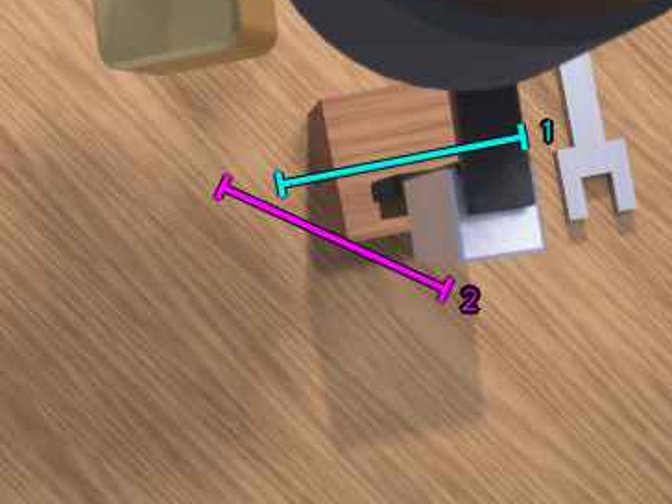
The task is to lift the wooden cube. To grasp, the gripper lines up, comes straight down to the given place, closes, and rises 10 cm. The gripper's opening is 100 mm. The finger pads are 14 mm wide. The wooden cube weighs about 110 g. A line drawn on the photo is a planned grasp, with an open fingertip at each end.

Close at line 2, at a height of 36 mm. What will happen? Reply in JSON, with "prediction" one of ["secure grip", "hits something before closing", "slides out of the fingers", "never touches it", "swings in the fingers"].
{"prediction": "slides out of the fingers"}
